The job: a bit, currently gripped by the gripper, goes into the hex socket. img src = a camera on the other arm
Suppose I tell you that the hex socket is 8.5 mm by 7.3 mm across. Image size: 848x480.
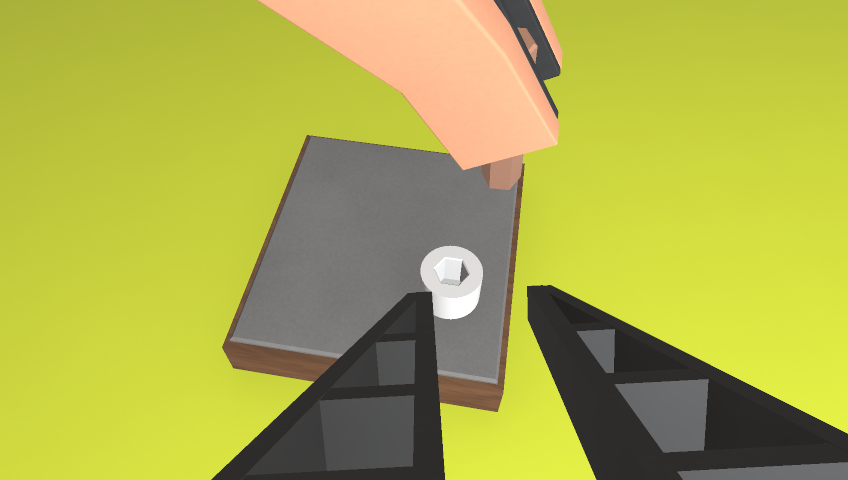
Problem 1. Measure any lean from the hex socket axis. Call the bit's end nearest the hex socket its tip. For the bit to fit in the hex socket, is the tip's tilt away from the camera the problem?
Yes

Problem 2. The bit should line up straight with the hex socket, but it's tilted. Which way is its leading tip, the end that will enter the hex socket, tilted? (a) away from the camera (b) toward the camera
a

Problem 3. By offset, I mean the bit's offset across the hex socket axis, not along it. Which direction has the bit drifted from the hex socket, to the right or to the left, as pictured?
It has drifted to the right.

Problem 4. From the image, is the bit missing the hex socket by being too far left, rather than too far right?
No

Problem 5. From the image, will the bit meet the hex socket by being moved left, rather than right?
Yes
